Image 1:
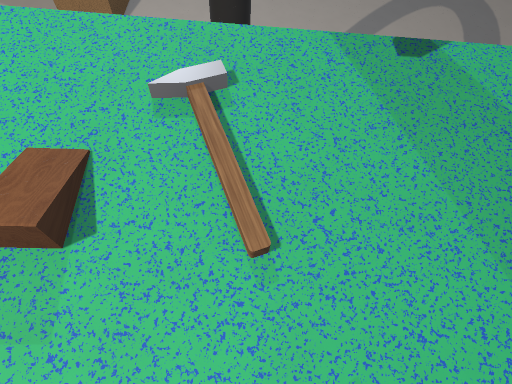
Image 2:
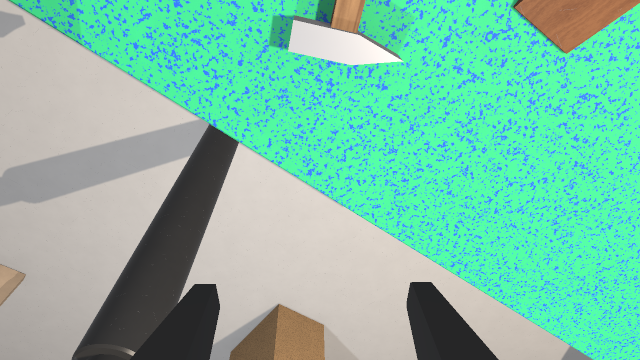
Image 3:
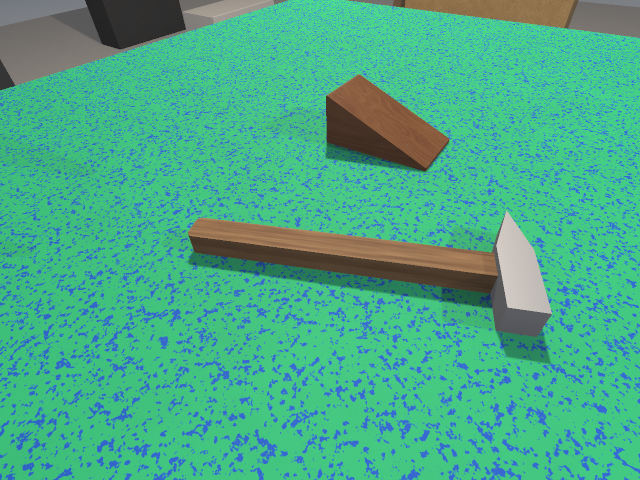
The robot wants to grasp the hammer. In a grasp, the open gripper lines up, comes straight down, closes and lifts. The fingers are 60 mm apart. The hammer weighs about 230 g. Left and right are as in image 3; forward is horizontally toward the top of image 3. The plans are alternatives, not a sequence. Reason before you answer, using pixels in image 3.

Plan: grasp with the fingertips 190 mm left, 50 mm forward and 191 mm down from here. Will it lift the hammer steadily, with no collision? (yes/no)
Open fingertips: [244, 275] and [256, 210]
Their height above the table: 10 mm
Way in: clear.
The fingers overlap it by 5 mm from their tips.
Width at the pads: 20 mm
Once gripped, the pads press on it about 10° from head-on.
Weight: about 230 g
Center of mass: [486, 272], 143 mm horizontally from the middle of where it's gripped
That's more twist than the pads can resist.
Answer: no

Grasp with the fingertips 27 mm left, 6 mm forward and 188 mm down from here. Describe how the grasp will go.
Open fingertips: [519, 247] and [567, 334]
Their height above the table: 13 mm
Way in: a finger hits the hammer at [515, 239].
Answer: A finger hits the hammer on the way in.
